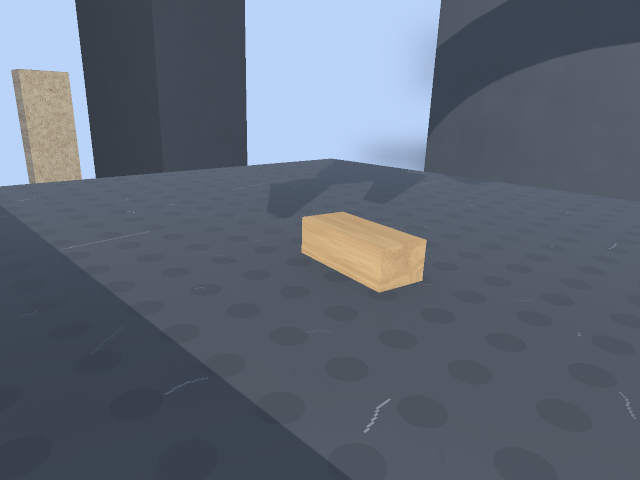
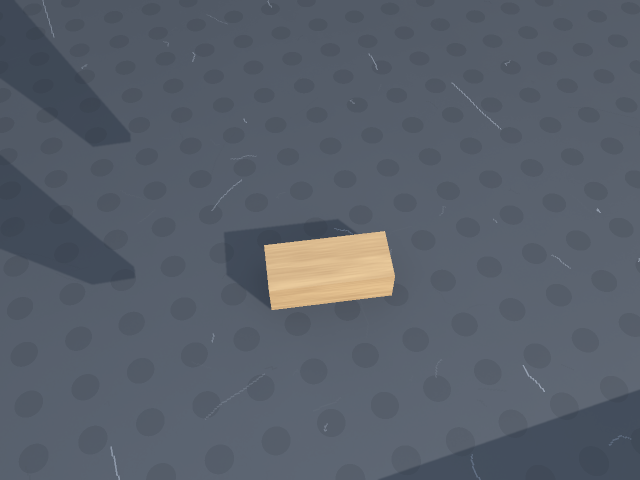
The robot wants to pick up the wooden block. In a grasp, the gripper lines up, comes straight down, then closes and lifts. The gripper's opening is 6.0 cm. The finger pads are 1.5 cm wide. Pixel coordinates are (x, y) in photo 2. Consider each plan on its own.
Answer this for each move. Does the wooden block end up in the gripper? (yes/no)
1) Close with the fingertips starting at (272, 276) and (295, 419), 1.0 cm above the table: no
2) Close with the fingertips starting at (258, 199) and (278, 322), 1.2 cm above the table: yes
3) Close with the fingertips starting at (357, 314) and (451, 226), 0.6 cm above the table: no
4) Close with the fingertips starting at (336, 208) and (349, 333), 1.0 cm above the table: yes
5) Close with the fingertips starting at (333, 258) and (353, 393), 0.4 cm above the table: no
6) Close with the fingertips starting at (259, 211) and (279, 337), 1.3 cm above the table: yes
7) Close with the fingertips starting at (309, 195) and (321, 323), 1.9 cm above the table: no
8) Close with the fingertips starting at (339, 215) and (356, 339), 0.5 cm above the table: yes
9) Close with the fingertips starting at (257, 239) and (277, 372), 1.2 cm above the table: yes
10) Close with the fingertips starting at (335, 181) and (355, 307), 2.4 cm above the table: no
